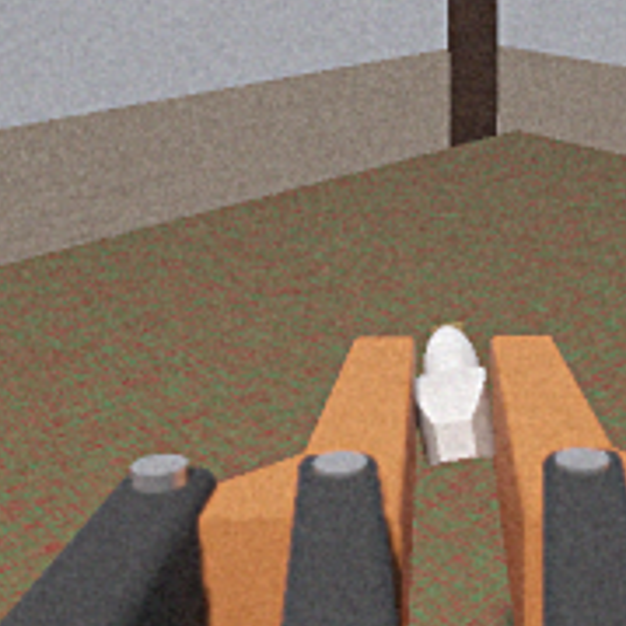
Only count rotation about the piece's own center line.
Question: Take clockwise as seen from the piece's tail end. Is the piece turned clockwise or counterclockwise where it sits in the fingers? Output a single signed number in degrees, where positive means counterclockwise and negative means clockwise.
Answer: 9
